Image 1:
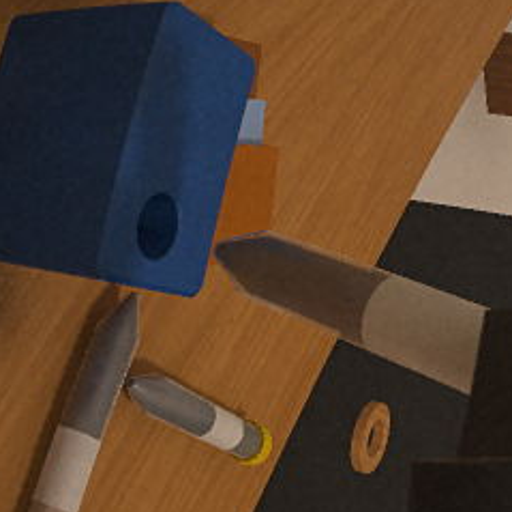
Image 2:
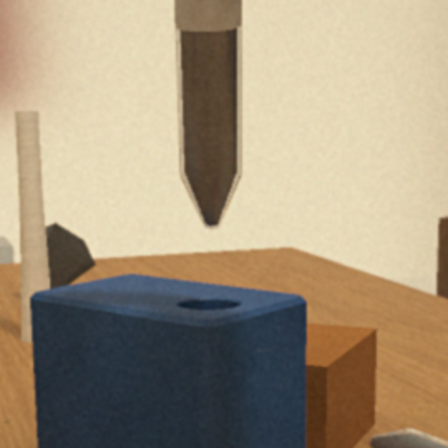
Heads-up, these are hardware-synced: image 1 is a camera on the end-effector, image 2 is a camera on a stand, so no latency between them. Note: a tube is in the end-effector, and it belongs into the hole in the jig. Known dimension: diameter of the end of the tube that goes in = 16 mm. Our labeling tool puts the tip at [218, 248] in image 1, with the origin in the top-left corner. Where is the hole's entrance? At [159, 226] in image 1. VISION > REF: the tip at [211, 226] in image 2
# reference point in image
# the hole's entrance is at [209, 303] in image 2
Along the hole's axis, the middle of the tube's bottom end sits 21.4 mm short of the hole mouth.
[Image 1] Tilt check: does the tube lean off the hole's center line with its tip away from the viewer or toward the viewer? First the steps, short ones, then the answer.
If it were straight, the tube would be seen about 56° from end-on
It's seen about 44° from end-on
Its tail end leans 56 - 44 = 12° toward the viewer, so its tip points away from the viewer
So: away
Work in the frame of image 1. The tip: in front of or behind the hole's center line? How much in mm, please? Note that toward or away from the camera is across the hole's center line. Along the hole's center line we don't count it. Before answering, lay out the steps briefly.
Image 1: tip at [218, 248], hole at [159, 226]
Image 2: tip at [211, 226], hole at [209, 303]
Let g be the gap along the axis, d the offset away from image 1's camera, and s the offset downward in image 1
s ≈ 3.3 mm
In image 1 it looks 14.8 mm out along the axis: 0.78 g + 0.62 d - 0.01 s = 14.8
In image 2 it looks 20.2 mm out along the axis: 0.98 g + 0.16 d - 0.11 s = 20.2
Solving: g = 21.5 mm, d = -3.1 mm
So: 3.1 mm in front
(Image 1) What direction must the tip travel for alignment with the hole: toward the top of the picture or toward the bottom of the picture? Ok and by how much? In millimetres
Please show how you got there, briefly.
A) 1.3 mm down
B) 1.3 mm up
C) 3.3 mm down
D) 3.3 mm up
Tip at [218, 248], hole at [159, 226]
Gap along the axis ≈ 21.4 mm
Pushed straight in, it lands at [149, 238]
Its miss has a component of 13.1 px toward the bottom of the picture
Scale that way ≈ 4.0 px/mm
Offset = 13.1 / 4.0 = 3.3 mm
So: D
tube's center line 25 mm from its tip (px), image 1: [292, 277]
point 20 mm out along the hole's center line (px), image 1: [223, 235]
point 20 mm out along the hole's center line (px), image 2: [208, 230]
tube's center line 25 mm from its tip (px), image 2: [210, 133]
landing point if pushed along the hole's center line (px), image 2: [212, 306]
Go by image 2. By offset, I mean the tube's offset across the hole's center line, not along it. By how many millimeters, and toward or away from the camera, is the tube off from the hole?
4.4 mm toward the camera.
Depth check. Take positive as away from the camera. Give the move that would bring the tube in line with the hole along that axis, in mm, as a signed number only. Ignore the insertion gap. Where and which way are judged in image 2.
+4.4
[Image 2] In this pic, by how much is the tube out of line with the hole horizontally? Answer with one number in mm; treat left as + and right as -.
-1.0 mm
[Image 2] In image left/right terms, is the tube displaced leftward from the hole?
No
